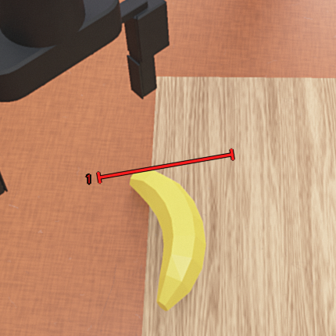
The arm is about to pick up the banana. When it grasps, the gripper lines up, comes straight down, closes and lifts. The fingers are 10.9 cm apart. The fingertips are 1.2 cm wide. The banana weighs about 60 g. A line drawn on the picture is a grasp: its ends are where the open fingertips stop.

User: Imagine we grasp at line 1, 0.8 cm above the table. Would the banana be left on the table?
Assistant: Yes.
